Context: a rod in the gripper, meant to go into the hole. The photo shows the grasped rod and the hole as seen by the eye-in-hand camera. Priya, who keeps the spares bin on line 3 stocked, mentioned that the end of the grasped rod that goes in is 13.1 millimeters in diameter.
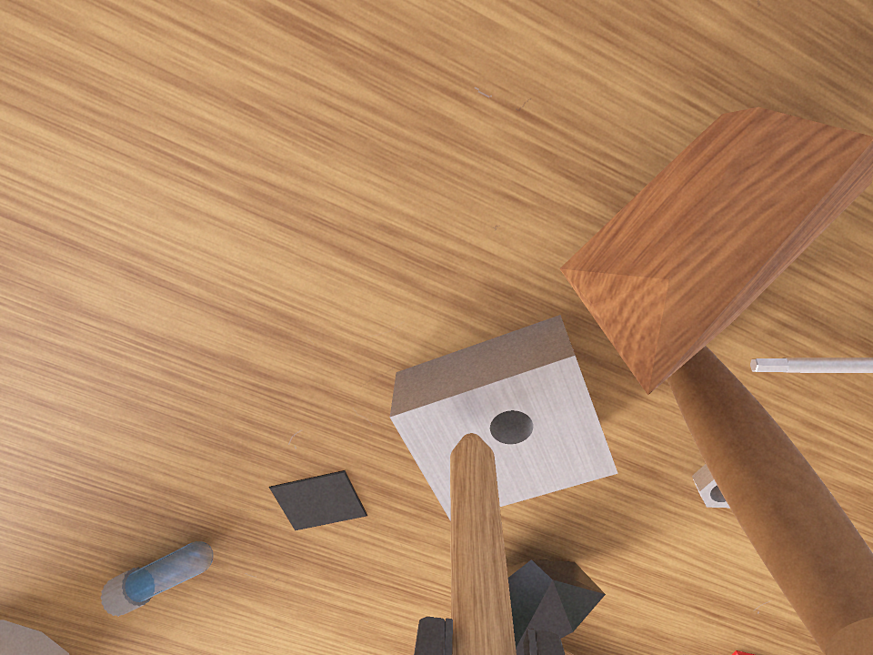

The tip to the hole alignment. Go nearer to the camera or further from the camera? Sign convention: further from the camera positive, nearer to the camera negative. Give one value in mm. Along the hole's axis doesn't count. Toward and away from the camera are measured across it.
1.9

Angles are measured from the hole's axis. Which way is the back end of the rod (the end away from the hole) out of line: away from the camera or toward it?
Toward it

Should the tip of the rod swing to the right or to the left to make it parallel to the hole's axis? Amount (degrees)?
0°

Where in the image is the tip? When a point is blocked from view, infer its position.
[471, 441]

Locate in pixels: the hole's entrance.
[511, 427]

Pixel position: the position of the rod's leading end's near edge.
[470, 433]

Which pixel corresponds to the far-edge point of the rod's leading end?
[472, 449]

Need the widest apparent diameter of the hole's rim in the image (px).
43 px

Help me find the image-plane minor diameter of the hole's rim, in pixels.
34 px

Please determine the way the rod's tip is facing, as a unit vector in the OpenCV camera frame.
[0.02, -0.46, 0.89]

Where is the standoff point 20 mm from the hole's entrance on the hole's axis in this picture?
[518, 472]

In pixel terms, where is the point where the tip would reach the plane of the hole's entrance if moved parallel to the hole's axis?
[470, 426]

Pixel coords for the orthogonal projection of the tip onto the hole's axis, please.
[513, 442]
